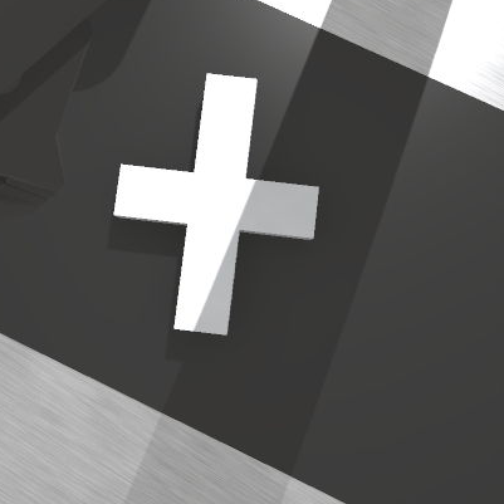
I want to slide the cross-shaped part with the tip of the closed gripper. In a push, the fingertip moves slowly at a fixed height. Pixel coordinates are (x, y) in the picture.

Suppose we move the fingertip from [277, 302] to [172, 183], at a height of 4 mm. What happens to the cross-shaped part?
It slides, and turns clockwise by about 30° (seen from above).
